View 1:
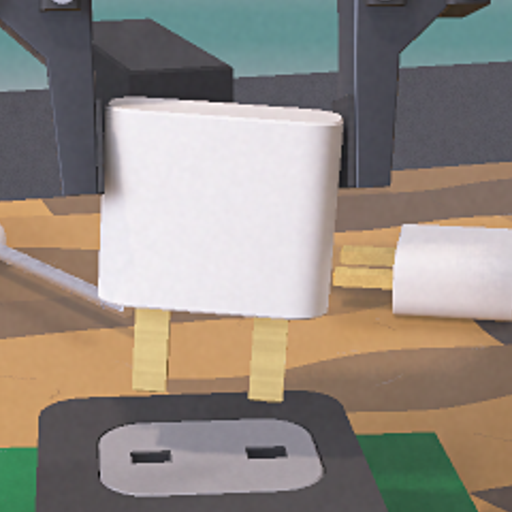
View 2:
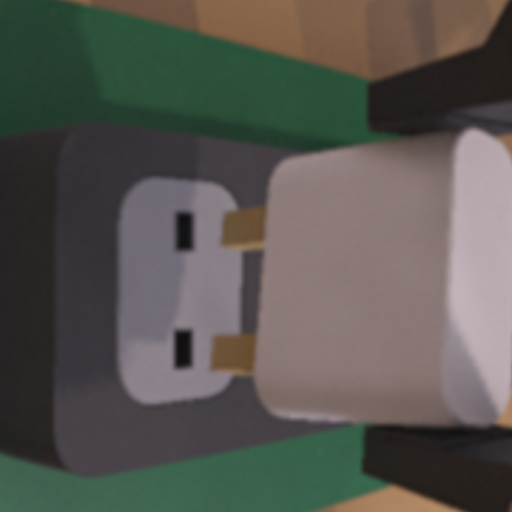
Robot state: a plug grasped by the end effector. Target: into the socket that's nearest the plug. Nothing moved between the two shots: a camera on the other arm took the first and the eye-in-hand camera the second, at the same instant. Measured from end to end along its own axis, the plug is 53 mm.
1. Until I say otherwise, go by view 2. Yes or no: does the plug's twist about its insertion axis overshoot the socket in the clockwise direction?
Yes

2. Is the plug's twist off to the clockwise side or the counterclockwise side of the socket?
clockwise

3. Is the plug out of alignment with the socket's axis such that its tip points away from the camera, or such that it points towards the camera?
Away

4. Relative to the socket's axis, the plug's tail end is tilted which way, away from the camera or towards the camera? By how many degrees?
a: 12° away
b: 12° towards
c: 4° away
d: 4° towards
d

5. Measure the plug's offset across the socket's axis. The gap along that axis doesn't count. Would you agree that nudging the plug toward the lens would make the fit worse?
Yes

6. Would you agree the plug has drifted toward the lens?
Yes

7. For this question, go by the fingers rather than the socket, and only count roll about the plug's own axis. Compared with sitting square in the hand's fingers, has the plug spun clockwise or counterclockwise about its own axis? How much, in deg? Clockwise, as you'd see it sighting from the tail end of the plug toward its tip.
Clockwise, 10°

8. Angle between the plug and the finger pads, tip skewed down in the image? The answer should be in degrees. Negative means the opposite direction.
4

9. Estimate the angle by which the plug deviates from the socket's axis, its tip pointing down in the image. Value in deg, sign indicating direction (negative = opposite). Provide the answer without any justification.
4

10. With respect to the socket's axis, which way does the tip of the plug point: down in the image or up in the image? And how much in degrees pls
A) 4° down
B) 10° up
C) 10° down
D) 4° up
A
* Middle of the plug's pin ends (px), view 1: [207, 394]
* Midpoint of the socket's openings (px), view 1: [208, 454]
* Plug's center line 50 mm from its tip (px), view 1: [224, 128]
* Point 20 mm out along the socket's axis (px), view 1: [208, 356]
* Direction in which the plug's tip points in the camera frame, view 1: [-0.06, 0.95, 0.31]
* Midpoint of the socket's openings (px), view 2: [184, 290]
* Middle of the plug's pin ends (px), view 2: [222, 292]
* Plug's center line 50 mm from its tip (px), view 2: [465, 278]
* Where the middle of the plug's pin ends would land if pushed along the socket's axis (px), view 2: [176, 290]
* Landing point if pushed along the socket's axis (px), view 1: [207, 449]
